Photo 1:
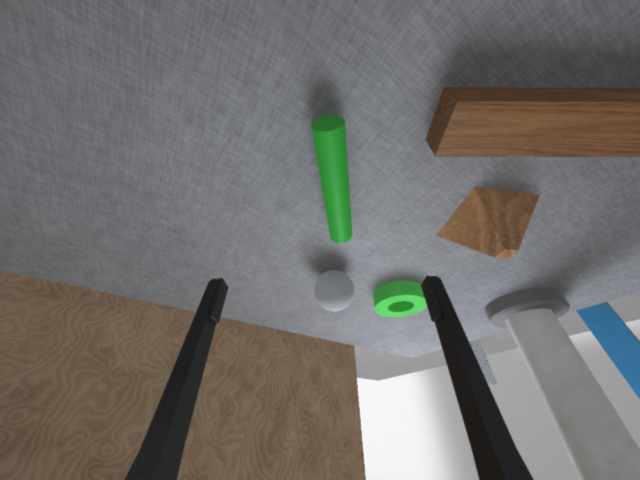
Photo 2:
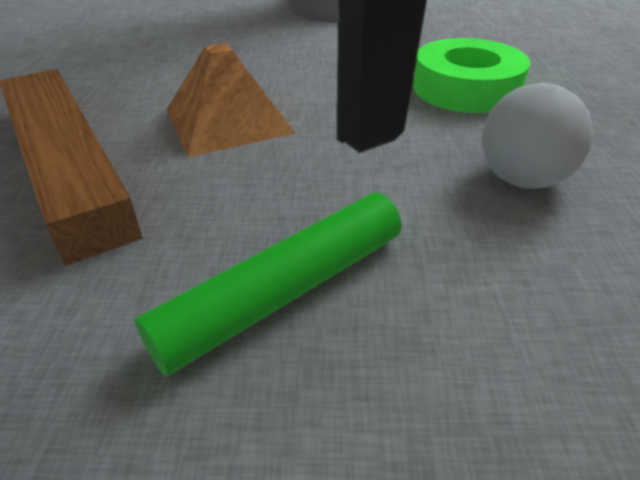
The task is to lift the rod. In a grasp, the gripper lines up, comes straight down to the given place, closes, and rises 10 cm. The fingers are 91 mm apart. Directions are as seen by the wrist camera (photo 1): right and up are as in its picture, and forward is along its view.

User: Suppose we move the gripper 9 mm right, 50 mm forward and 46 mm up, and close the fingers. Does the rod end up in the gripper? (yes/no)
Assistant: no
